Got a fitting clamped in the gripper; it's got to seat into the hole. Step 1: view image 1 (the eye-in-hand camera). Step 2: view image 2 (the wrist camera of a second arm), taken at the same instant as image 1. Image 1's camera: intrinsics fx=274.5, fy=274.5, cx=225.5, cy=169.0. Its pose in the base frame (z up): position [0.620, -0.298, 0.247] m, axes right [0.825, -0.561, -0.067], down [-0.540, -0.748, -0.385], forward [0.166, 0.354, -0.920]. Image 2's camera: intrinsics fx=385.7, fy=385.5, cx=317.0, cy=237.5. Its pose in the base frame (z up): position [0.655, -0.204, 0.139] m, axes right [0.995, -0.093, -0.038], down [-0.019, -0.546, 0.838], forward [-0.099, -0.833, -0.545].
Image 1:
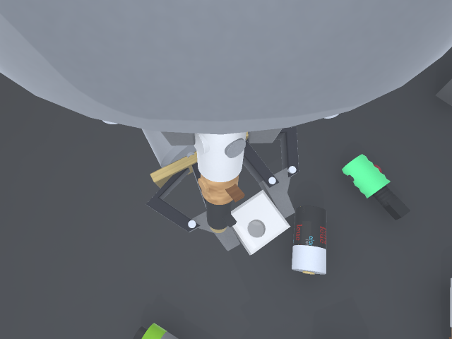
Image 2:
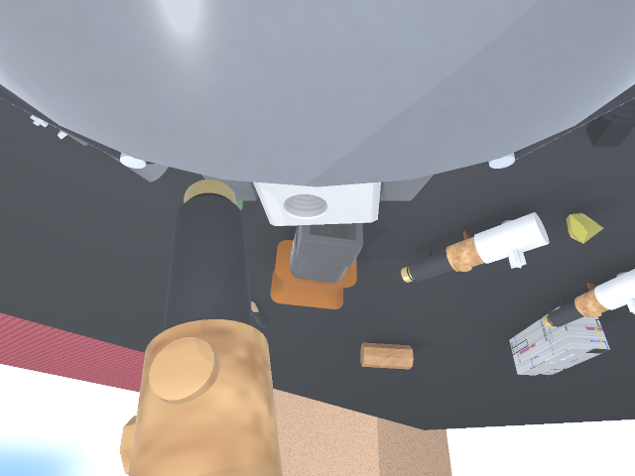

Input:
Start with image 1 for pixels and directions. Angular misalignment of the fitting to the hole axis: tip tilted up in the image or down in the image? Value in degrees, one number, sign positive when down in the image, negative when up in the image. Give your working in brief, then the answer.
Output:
Tip at (218, 225)
50 mm back along its center line: (219, 170)
If it were straight, that would be at (215, 209)
The difference has a component of 41.2 px up in the image
At about 2.33 px/mm, that's 41.2 / 2.33 = 17.7 mm
Its back end leans asin(17.7 / 50) = 21° that way, so its tip points down in the image
So: 21

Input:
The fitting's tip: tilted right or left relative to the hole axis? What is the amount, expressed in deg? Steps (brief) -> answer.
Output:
Tip at (218, 225)
50 mm back along its center line: (219, 170)
If it were straight, that would be at (215, 209)
The difference has a component of 3.9 px right
At about 2.4 px/mm, that's 3.9 / 2.4 = 1.6 mm
Its back end leans asin(1.6 / 50) = 2° that way, so its tip points left
So: Left, 2 degrees

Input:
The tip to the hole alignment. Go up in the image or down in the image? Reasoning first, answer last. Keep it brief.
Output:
Tip at (218, 225), hole at (256, 228)
Gap along the axis ≈ 5.5 mm
Pushed straight in, it lands at (218, 226)
Its miss has a component of 1.8 px up in the image
Scale that way ≈ 1.72 px/mm
Offset = 1.8 / 1.72 = 1.0 mm
So: Down
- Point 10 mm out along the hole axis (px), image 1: (258, 226)
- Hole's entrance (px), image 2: (305, 207)
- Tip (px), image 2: (210, 198)
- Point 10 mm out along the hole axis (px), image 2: (304, 244)
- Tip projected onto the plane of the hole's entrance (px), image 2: (213, 176)

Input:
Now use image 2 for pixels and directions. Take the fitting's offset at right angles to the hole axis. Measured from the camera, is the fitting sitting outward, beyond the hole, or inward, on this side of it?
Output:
Inward

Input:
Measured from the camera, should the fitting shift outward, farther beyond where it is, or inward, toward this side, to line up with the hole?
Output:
Outward

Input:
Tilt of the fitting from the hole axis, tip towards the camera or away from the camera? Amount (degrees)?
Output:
Away, 19 degrees

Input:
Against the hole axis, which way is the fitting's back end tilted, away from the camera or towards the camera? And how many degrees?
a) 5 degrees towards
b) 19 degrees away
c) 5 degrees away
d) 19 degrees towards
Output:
d
